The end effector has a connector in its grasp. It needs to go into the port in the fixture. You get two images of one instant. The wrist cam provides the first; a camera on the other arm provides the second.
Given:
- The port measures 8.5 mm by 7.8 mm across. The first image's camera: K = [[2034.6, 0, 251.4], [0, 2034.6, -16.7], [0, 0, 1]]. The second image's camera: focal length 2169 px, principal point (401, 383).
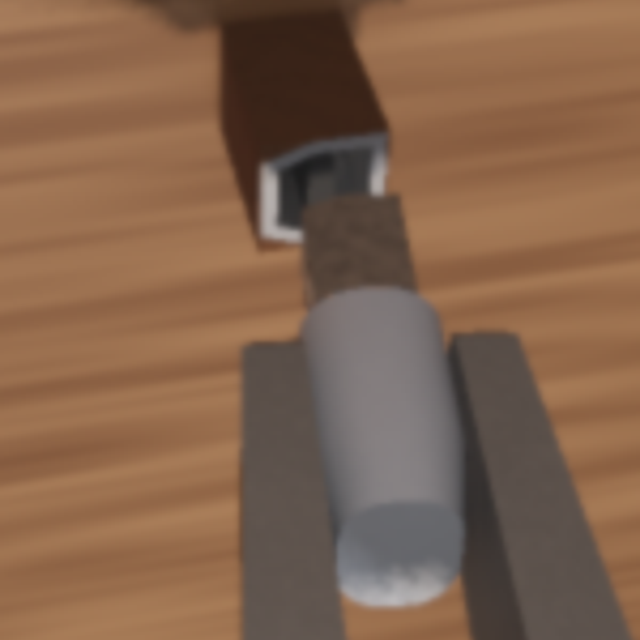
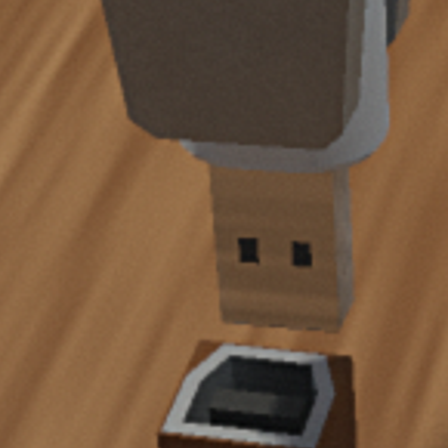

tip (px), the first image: (348, 231)
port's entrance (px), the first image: (323, 192)
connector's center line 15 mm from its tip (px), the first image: (372, 380)
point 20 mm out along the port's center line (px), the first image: (388, 371)
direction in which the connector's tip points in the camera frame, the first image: [-0.07, -0.60, 0.80]
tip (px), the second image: (294, 302)
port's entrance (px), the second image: (256, 394)
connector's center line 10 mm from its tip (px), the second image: (286, 167)
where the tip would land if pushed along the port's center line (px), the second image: (300, 397)
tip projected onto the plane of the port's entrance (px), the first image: (323, 162)
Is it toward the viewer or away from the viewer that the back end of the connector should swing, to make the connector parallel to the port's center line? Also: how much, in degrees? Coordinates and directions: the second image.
8 degrees toward
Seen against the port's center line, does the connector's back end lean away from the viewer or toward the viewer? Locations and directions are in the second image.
away
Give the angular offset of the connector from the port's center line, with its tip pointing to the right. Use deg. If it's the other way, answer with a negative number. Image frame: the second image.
-1
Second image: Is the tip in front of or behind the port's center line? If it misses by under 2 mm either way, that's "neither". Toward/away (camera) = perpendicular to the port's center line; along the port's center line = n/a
neither
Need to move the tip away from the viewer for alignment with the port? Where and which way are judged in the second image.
yes
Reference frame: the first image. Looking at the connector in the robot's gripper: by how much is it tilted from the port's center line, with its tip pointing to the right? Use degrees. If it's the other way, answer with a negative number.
8
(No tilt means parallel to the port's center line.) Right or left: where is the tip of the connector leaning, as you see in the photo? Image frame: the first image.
right
